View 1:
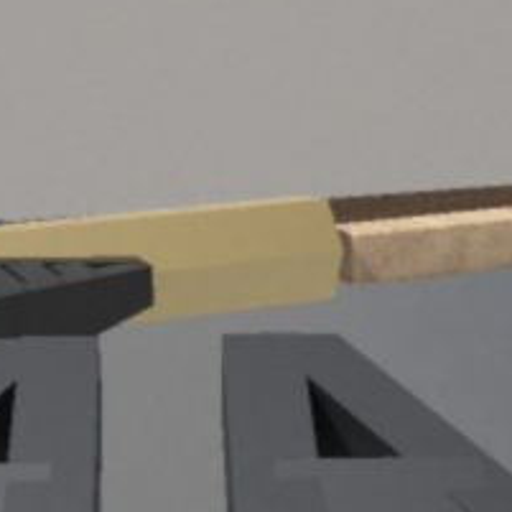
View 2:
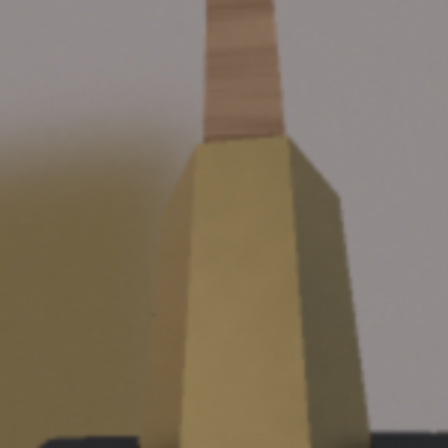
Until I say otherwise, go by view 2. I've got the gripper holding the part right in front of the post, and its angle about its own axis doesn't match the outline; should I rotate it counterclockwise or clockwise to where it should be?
Rotate it 5° clockwise.

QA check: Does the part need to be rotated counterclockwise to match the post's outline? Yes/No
No

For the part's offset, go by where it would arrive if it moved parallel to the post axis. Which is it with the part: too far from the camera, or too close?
Too far from the camera, 1 mm.

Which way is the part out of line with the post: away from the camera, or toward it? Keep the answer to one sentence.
It is out of line away from the camera.

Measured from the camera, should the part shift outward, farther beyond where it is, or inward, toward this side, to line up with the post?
Inward
